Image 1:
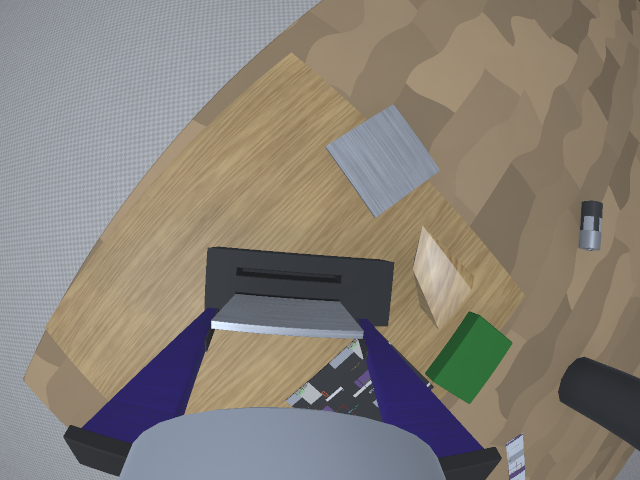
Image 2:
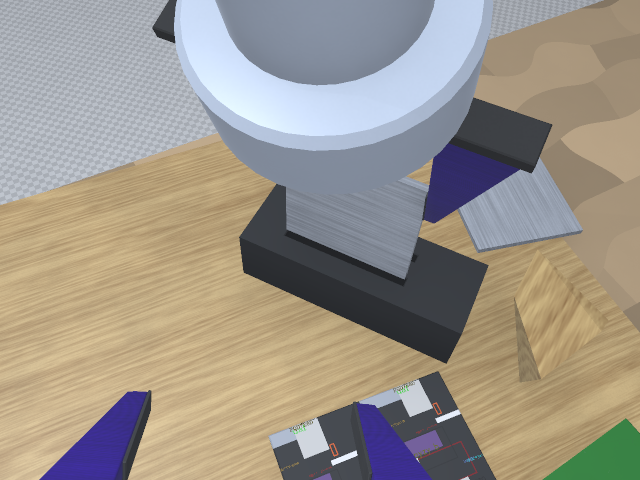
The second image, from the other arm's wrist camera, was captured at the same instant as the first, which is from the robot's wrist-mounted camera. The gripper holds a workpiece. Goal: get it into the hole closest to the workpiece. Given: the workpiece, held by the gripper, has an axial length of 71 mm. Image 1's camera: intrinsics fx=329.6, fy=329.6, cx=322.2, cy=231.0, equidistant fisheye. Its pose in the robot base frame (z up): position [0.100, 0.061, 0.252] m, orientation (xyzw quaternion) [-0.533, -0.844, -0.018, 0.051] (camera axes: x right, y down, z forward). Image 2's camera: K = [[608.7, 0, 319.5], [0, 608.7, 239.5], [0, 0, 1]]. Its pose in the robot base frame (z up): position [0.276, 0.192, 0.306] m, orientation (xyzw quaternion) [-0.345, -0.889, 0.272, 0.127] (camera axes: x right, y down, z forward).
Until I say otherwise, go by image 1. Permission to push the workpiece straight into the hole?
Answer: Yes. It's lined up and straight, so guide it straight in.
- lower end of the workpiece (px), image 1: (287, 301)
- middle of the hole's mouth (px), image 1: (287, 300)
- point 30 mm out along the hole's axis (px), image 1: (287, 310)
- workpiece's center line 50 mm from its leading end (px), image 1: (287, 320)
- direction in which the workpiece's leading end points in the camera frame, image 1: [-0.10, 0.02, 0.99]
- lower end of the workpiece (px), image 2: (345, 251)
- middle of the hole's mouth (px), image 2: (344, 256)
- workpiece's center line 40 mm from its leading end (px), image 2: (351, 204)
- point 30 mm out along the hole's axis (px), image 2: (349, 222)
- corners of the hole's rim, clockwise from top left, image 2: (289, 228), (406, 278), (403, 285), (284, 235)
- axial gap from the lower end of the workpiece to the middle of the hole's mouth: 4.3 mm
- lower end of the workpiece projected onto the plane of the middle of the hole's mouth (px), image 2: (344, 255)
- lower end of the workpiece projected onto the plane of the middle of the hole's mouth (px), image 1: (287, 299)
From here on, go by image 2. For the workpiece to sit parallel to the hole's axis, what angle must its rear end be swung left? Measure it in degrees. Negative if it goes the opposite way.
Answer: 0
